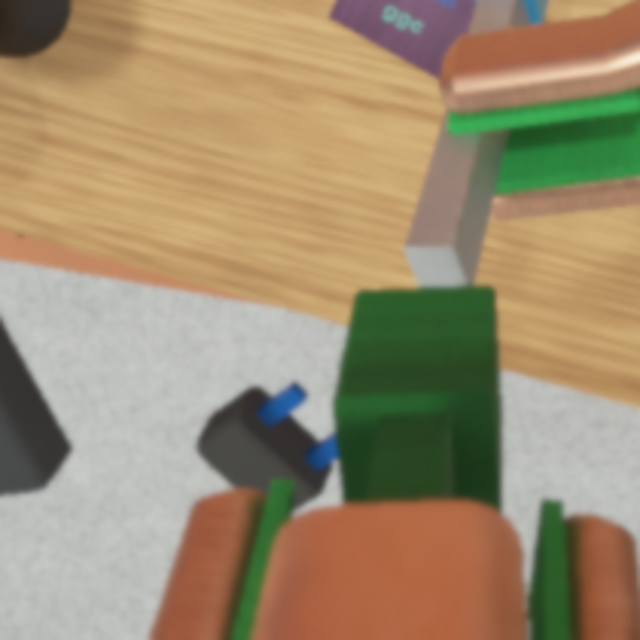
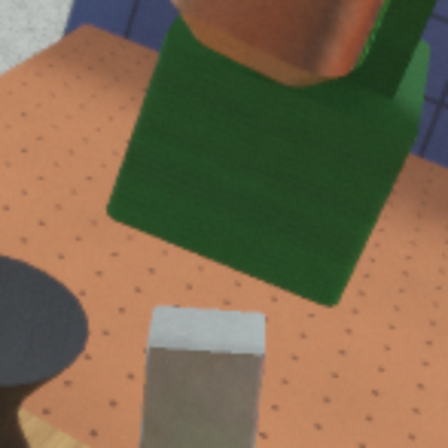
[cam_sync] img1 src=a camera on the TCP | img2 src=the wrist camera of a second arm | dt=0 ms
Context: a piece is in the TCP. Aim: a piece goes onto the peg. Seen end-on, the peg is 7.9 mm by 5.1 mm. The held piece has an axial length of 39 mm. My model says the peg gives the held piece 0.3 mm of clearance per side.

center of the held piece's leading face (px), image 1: (430, 357)
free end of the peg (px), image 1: (437, 273)
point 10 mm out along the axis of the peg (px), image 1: (414, 364)
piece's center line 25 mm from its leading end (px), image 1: (405, 615)
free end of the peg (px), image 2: (208, 329)
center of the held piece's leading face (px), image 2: (240, 206)
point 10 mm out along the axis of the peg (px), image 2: (220, 194)
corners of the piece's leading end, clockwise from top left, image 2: (160, 114), (361, 195), (335, 315), (100, 218)
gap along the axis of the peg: 10.2 mm
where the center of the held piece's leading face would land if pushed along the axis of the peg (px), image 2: (227, 347)
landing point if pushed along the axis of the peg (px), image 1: (453, 263)
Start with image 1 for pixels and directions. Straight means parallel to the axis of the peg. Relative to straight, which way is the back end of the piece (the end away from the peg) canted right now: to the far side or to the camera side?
Camera side
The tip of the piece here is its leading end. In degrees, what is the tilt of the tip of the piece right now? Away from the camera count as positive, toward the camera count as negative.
+17°
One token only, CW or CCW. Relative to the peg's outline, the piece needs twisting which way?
CCW
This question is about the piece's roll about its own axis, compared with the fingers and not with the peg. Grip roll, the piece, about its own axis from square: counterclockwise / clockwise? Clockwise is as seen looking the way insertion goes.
counterclockwise
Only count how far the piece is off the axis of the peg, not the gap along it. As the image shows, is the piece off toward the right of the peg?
Yes
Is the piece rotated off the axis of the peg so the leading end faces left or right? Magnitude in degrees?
left, 6 degrees
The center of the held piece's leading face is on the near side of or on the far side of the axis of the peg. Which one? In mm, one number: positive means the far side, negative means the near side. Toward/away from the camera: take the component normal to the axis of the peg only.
-2.1
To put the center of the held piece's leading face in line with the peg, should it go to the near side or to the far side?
far side
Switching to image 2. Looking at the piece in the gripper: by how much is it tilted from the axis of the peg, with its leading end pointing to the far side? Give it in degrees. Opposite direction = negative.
13
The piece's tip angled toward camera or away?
away
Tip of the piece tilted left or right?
Left
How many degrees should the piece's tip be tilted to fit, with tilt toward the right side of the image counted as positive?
13°
